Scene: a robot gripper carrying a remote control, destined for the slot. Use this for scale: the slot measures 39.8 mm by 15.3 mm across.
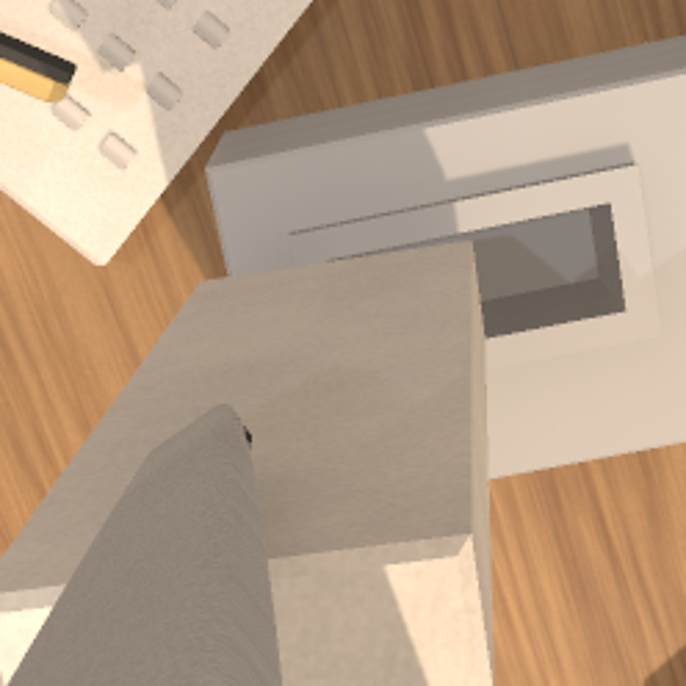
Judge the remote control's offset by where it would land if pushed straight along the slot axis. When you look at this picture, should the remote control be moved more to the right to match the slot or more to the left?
right

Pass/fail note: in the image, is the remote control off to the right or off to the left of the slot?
Off to the left

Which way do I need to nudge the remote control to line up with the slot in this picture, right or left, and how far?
Right, 19 mm

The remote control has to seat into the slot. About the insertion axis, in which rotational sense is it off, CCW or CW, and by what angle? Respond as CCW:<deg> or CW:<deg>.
CW:2

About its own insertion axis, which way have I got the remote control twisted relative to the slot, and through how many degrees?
Clockwise, through 2 degrees.

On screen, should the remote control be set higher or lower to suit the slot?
higher

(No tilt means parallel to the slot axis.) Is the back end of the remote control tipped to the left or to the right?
left

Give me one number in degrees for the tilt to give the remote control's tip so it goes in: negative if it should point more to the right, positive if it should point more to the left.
+4°

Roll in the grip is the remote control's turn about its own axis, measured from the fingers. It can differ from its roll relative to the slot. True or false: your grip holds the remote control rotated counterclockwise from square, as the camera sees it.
False

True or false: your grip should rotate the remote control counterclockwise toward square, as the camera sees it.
True

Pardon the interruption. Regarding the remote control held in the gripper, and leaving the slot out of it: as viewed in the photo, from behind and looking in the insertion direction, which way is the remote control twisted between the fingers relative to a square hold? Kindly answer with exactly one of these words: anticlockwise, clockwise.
clockwise
